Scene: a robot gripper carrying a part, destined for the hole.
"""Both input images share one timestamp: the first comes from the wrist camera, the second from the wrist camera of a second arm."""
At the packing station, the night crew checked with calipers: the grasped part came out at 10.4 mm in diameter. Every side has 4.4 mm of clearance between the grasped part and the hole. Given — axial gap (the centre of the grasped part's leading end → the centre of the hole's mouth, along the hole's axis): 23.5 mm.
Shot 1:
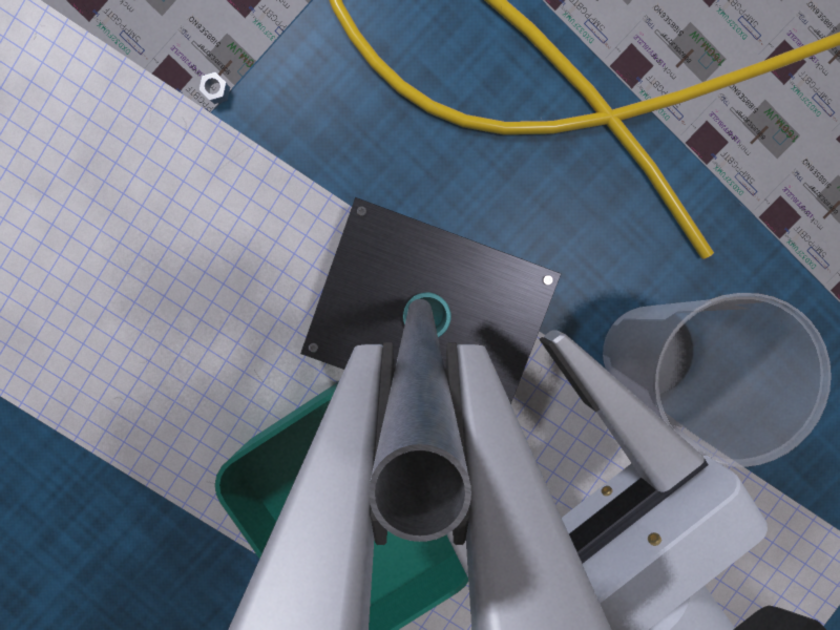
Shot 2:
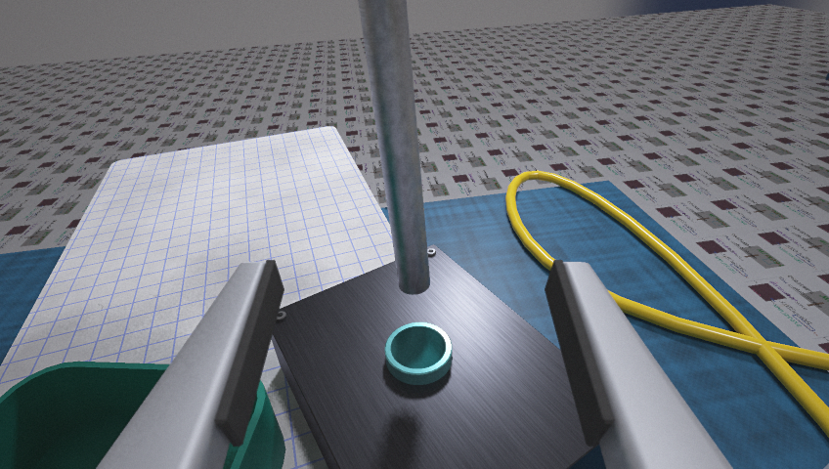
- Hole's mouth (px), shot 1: (427, 316)
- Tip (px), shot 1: (419, 310)
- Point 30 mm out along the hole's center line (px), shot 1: (428, 322)
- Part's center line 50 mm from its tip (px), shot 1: (419, 327)
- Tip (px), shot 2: (414, 283)
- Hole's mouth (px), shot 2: (418, 346)
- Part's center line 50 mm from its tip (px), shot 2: (398, 141)
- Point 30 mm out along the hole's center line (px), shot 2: (414, 279)
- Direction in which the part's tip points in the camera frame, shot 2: [0.08, 0.80, 0.59]
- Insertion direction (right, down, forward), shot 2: [0.05, 0.82, 0.56]
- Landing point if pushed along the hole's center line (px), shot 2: (417, 333)
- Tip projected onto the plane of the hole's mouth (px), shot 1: (419, 307)

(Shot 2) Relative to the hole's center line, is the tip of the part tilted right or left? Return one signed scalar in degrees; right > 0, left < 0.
+2

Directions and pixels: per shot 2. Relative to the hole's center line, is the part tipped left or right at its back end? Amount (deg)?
Left, 2°

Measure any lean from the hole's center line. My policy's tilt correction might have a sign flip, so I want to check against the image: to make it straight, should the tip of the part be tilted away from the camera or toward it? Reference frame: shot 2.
The tip should be tilted toward the camera.

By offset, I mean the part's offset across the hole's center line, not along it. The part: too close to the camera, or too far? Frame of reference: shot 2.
Too far
